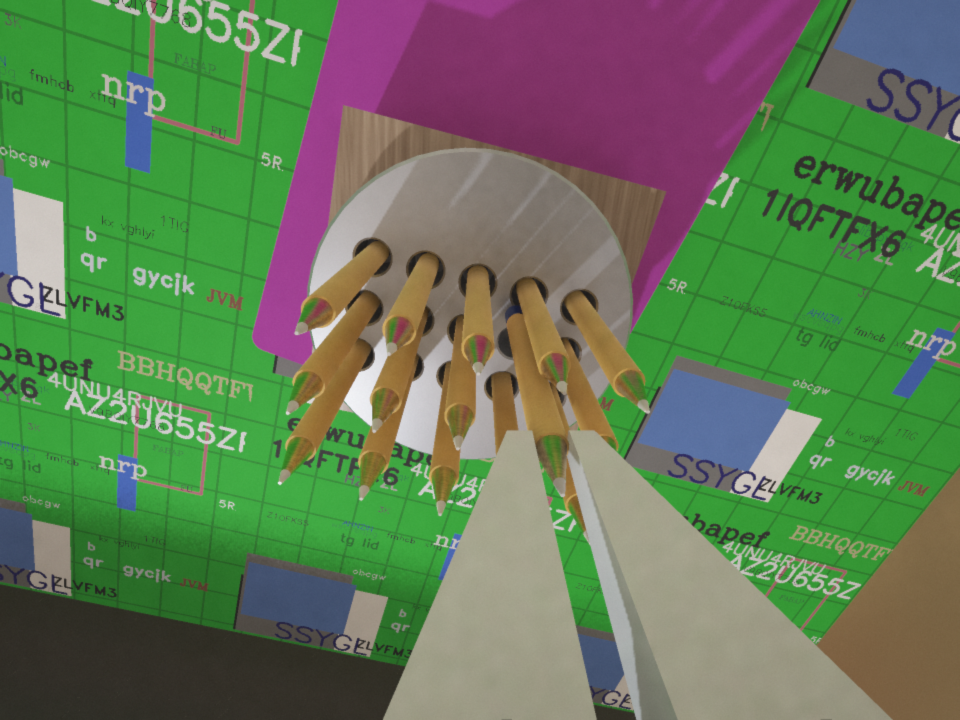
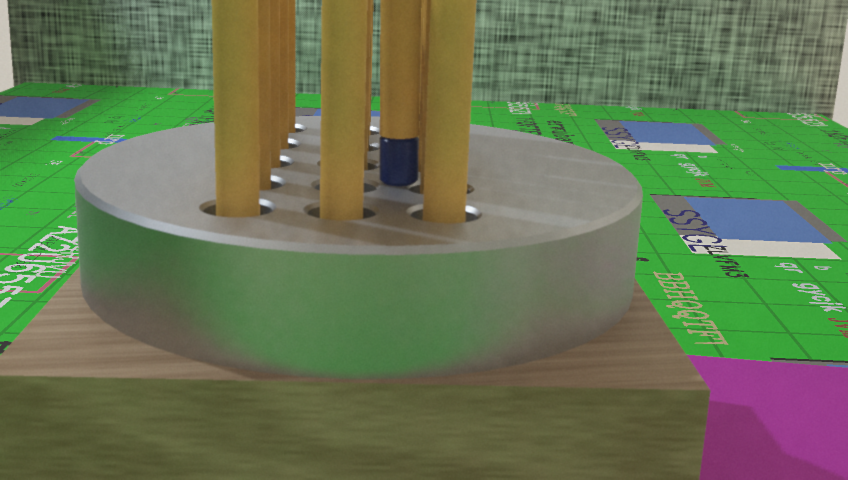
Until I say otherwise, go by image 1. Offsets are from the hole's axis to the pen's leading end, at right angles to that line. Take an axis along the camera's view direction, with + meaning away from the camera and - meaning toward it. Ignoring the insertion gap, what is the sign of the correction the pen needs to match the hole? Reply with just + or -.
+
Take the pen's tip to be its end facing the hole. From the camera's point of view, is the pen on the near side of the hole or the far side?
The near side.
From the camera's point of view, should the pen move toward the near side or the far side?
Toward the far side.
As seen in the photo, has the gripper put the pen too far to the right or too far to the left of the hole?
It has put it too far to the right.
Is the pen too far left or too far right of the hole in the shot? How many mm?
Right, 3.1 mm
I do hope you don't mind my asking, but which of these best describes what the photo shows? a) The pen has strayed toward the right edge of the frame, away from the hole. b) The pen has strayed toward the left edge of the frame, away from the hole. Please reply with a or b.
a
